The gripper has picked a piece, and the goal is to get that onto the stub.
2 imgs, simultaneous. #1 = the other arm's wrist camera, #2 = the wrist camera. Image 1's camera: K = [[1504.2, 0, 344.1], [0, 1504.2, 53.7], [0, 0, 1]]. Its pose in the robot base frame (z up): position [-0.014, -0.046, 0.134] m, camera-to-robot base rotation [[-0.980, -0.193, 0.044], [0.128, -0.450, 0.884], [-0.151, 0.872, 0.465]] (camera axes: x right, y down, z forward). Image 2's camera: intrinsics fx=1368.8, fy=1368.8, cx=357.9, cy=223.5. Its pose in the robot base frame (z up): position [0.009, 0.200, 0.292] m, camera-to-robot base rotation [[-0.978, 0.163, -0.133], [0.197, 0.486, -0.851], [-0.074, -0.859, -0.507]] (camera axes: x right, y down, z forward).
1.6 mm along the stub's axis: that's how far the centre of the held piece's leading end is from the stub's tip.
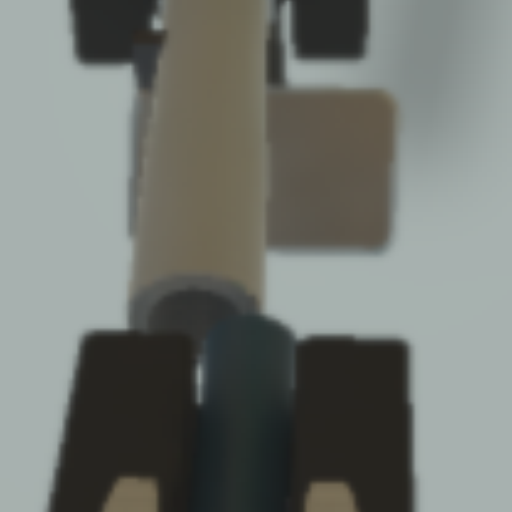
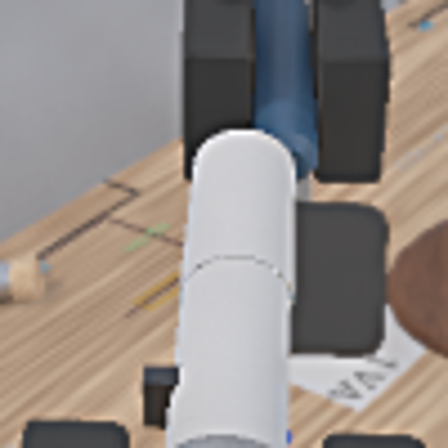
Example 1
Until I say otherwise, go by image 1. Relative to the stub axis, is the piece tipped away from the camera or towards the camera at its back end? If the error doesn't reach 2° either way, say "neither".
neither
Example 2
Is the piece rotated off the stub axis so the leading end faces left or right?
Right
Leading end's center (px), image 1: (195, 322)
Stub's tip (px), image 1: (252, 332)
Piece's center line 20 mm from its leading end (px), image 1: (205, 170)
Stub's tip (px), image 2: (286, 166)
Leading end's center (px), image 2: (244, 169)
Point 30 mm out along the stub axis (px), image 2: (293, 341)
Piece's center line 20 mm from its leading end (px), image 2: (237, 279)
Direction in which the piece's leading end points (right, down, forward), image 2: [-0.03, -0.62, 0.78]
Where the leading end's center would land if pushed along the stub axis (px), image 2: (244, 161)
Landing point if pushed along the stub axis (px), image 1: (193, 336)
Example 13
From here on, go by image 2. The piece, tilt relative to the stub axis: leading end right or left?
Right
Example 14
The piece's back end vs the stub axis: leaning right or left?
Left
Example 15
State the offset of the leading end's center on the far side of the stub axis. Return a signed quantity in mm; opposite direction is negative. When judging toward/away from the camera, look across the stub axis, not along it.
-0.8
